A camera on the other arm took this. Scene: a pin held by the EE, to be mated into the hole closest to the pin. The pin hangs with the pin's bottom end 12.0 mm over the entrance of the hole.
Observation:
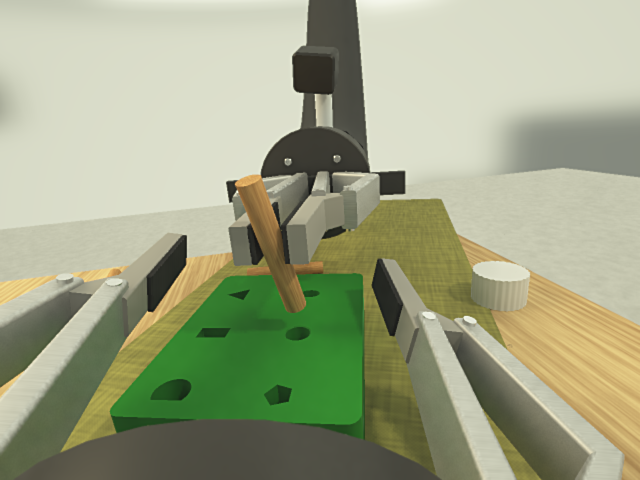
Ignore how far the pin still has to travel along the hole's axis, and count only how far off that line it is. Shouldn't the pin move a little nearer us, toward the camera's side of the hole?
Yes
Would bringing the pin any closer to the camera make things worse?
No
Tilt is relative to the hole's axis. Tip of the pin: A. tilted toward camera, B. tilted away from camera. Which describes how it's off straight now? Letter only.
B
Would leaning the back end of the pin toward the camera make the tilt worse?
Yes
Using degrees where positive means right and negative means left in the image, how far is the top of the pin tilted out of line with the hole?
-11°
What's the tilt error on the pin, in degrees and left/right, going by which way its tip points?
11° right
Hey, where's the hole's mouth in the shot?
(297, 332)
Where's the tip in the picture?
(295, 305)
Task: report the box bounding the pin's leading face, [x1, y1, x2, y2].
[285, 297, 306, 313]
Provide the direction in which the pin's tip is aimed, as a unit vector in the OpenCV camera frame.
[0.24, 0.82, 0.52]
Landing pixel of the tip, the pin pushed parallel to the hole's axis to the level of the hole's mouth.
(298, 329)
